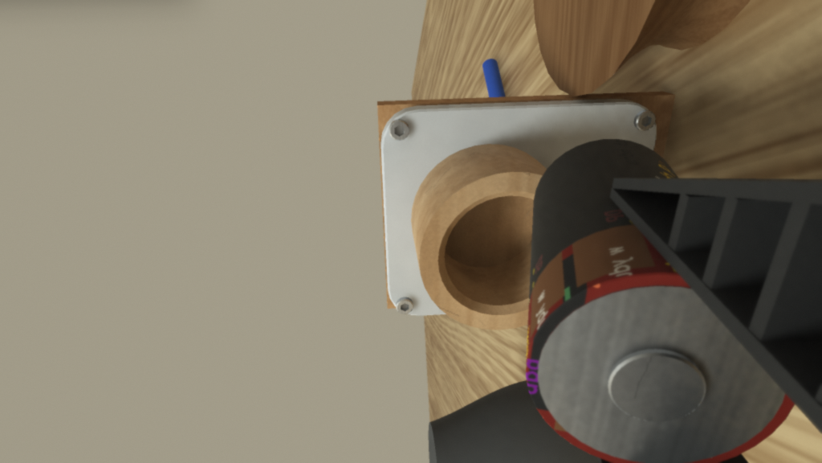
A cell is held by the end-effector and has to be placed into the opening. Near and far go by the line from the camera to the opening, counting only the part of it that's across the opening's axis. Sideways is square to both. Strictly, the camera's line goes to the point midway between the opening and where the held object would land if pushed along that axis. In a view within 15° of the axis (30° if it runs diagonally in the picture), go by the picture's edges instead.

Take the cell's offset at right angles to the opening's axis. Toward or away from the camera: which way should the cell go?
Away from the camera
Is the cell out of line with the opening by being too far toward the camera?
Yes
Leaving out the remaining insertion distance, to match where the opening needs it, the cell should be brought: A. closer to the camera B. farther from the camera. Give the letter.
B
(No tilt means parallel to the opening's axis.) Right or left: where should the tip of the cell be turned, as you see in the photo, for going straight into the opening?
left
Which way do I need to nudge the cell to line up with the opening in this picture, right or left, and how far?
Left, 27 mm
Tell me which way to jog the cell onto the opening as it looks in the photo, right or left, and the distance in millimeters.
Left, 27 millimeters
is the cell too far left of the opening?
no
